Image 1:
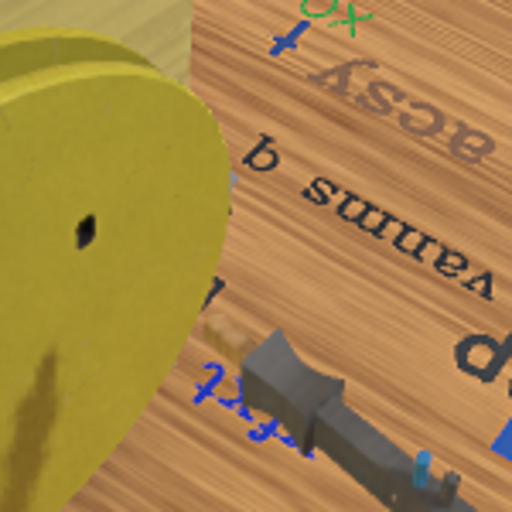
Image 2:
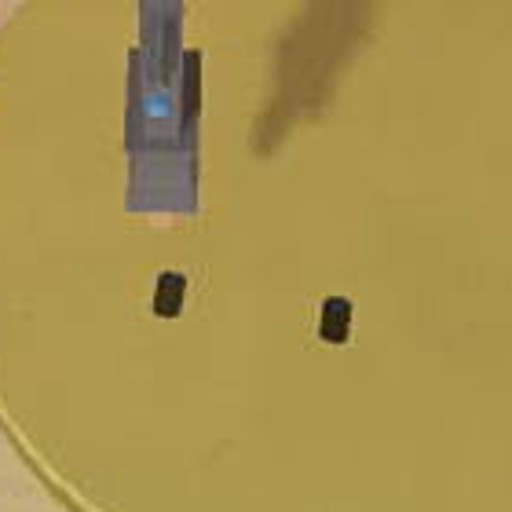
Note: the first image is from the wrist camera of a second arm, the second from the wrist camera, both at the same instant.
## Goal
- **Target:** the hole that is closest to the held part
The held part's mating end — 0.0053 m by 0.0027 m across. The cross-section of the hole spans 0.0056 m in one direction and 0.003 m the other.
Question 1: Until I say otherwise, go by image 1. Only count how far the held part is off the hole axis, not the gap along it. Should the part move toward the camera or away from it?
away
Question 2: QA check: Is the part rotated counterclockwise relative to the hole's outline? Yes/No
Yes
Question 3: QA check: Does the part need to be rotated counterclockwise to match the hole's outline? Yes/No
No
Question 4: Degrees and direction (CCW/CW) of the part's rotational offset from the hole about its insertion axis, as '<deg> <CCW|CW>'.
8 CCW
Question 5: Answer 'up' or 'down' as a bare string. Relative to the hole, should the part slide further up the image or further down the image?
down
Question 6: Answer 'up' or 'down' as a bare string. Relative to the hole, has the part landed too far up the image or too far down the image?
up
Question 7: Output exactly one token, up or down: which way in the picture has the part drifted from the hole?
up
